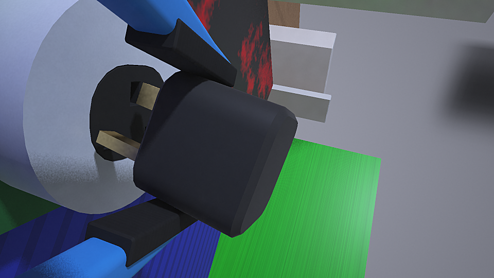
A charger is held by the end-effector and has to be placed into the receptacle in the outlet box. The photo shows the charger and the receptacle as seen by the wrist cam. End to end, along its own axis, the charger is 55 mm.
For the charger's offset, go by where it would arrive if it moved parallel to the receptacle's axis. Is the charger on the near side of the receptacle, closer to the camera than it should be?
Yes
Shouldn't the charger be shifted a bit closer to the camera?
No
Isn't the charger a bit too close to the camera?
Yes
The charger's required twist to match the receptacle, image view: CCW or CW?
CCW
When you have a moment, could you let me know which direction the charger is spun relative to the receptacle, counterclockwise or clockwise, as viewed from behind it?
Clockwise
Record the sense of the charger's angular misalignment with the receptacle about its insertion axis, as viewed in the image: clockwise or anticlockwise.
clockwise
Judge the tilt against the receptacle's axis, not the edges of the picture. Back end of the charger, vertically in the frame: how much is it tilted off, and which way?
8°, down
